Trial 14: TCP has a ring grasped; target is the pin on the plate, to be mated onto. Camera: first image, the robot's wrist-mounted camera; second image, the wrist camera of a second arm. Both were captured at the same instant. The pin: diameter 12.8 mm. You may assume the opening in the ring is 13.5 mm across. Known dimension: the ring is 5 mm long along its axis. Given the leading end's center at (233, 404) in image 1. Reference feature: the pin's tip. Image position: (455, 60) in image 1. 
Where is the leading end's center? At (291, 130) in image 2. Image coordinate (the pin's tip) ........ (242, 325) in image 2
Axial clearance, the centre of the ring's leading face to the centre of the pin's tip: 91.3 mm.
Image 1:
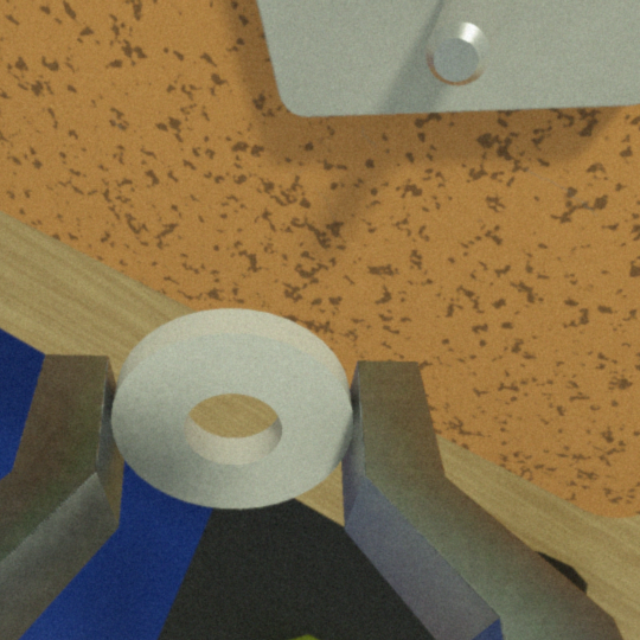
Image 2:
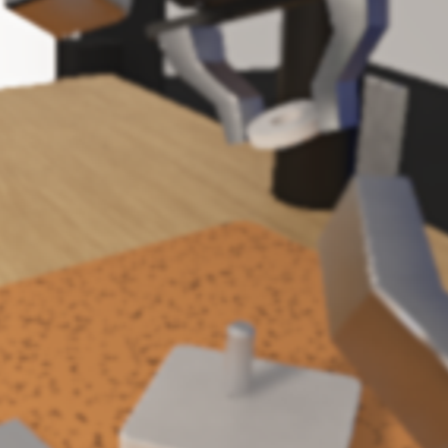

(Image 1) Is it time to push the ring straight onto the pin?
No. Swing the ring's tail end 16° to the left and 17° away from the viewer, pivoting on its leading end. Move the ring 12.6 mm to the right and 4.4 mm toward the viewer. Then slide it straight on.
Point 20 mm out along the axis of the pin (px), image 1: (434, 119)
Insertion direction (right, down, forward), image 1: [0.32, -0.80, 0.50]
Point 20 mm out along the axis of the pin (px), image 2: (245, 285)
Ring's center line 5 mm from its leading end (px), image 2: (287, 118)
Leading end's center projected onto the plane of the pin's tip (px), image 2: (270, 333)
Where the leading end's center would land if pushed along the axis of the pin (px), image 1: (389, 56)
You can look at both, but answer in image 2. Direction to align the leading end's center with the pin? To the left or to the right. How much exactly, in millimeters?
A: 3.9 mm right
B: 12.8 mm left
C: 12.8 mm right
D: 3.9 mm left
B
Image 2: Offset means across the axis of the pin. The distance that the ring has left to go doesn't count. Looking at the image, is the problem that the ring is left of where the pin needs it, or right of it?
It's right of it.
